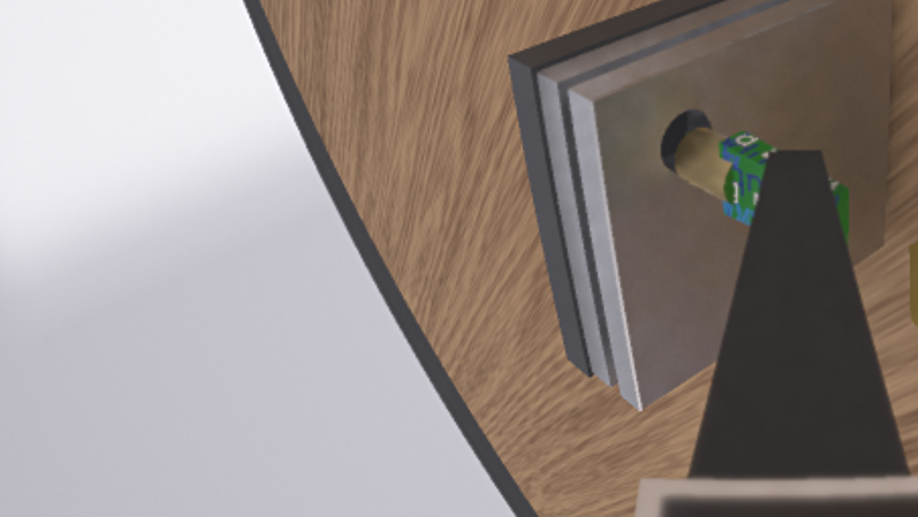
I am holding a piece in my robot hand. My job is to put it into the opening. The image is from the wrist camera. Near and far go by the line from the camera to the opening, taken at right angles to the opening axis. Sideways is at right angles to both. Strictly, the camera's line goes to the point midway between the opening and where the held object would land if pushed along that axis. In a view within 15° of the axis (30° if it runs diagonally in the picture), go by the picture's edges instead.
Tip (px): (694, 153)
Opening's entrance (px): (687, 141)
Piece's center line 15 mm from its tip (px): (755, 183)
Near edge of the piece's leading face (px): (678, 145)
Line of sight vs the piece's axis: 48 degrees
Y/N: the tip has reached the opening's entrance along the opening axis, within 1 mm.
Yes
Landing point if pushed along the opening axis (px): (694, 153)
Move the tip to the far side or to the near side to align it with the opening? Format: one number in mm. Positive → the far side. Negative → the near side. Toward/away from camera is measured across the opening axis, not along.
-3.0
